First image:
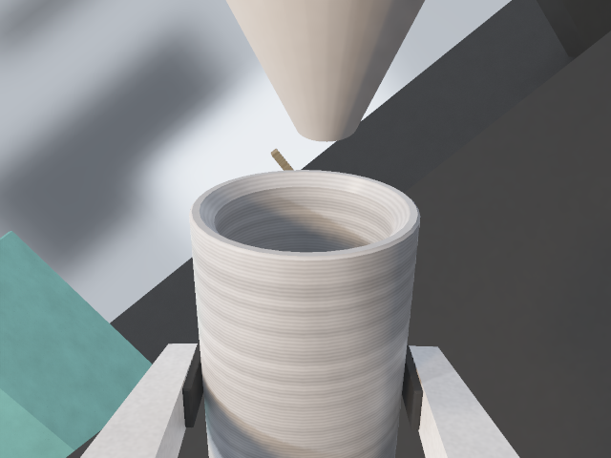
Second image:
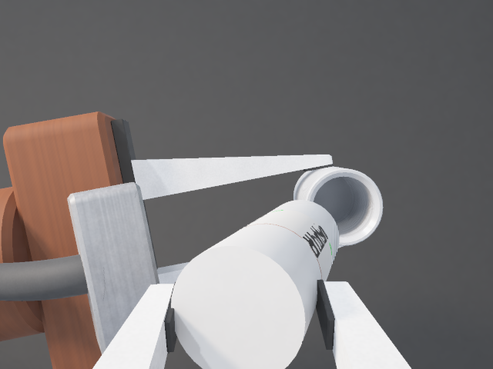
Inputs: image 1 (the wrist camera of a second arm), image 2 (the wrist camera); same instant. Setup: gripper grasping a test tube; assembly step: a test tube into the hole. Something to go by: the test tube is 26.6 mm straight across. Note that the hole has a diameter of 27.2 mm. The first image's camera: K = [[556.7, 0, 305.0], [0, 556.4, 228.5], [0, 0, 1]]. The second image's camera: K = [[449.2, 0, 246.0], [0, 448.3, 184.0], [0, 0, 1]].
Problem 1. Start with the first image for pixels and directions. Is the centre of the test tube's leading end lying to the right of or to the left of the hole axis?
Right
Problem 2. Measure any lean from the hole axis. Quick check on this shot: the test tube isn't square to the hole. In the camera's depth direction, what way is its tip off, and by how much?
Away from the camera, 16°
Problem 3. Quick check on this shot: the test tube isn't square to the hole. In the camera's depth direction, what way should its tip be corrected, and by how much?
Toward the camera, 16°
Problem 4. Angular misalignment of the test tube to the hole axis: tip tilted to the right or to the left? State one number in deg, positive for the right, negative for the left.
2
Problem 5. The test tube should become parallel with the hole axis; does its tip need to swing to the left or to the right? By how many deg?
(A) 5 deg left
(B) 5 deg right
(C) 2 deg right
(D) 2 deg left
D
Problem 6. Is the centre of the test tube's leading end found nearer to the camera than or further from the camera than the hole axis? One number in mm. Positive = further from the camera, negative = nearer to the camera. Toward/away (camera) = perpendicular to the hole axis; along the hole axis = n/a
-17.7
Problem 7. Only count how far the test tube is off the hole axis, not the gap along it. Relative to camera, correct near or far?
Far
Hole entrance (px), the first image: x=304, y=205
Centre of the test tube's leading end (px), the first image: x=326, y=125
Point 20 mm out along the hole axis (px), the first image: x=306, y=68
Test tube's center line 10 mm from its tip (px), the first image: x=325, y=35
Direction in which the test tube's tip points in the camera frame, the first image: [0.03, 0.76, 0.65]
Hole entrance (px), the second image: x=344, y=207
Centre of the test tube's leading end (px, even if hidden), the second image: x=310, y=225
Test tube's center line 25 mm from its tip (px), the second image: x=300, y=237
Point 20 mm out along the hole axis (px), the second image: x=355, y=213
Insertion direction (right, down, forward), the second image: [0.00, -0.07, 1.00]
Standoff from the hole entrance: 16.5 mm
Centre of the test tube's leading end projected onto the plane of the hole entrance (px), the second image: x=305, y=219
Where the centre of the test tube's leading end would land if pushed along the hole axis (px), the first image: x=322, y=260
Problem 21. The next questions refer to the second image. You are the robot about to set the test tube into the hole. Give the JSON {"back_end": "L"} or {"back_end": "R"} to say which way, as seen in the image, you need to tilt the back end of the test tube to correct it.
{"back_end": "R"}
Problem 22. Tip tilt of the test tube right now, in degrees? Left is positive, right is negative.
-16°
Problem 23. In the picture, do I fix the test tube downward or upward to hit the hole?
Fix it upward in the picture.
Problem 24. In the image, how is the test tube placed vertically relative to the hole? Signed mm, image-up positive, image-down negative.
-5.4 mm
